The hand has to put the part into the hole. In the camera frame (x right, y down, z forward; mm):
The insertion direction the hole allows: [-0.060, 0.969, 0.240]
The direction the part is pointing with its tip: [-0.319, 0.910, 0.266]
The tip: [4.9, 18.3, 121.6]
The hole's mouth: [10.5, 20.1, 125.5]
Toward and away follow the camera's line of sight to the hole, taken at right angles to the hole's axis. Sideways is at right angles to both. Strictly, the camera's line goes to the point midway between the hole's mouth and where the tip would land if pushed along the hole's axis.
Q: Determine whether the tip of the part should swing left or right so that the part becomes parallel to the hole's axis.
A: right

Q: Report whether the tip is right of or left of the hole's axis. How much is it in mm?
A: left, 5.5 mm

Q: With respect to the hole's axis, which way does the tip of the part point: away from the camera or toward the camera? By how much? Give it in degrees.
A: away, 1 degree

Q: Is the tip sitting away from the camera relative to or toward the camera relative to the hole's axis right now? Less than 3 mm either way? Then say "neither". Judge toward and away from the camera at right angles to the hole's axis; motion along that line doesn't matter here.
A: toward
